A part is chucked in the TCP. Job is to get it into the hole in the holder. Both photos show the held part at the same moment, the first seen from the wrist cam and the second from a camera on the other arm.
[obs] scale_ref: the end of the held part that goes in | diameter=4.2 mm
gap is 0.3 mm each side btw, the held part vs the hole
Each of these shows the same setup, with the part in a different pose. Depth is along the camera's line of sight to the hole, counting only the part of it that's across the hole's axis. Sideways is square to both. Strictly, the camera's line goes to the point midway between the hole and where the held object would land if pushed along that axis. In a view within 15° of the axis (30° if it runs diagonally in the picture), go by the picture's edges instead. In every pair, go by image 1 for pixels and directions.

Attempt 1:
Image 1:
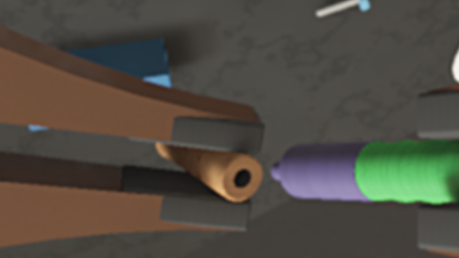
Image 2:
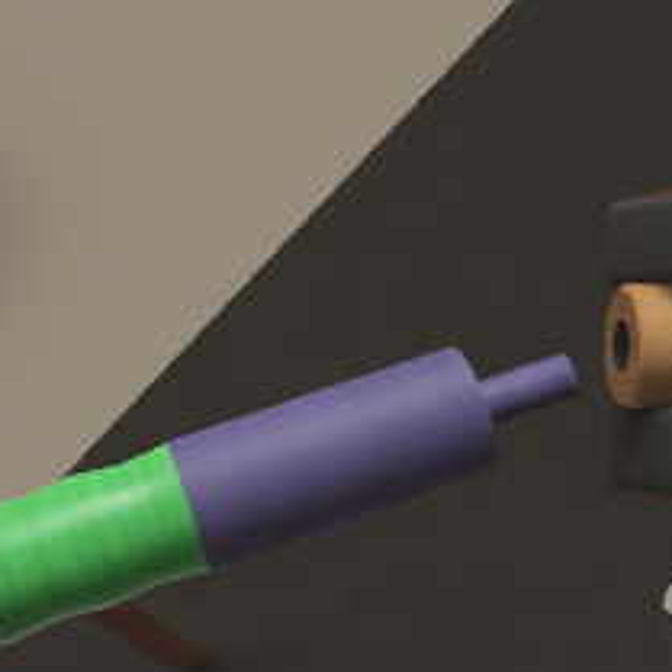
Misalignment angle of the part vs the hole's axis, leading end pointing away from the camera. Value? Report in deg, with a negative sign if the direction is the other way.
+10.1
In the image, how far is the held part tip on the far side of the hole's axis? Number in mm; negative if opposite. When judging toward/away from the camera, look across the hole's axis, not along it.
+5.7
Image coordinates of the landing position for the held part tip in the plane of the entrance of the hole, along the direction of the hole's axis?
(272, 167)
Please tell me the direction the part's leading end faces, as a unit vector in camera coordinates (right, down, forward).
[-0.65, 0.01, 0.76]

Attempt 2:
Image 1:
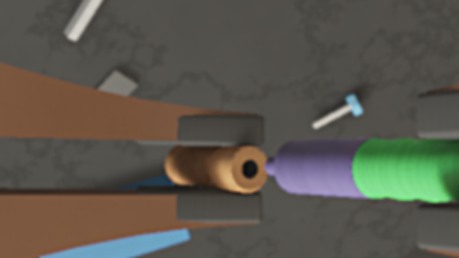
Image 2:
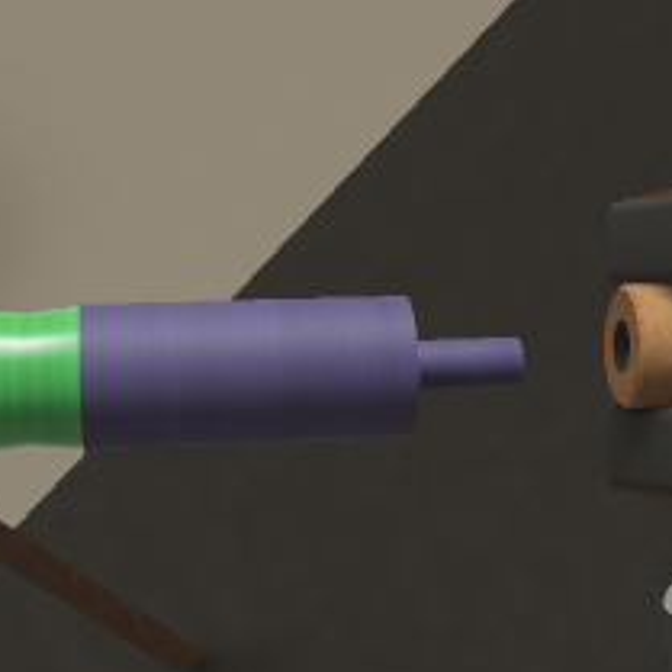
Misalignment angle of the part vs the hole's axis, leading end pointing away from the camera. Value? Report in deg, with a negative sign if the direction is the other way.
-0.4
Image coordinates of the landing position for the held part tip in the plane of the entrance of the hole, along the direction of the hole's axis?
(250, 163)
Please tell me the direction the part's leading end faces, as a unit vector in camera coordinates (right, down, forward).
[-0.67, -0.01, 0.74]
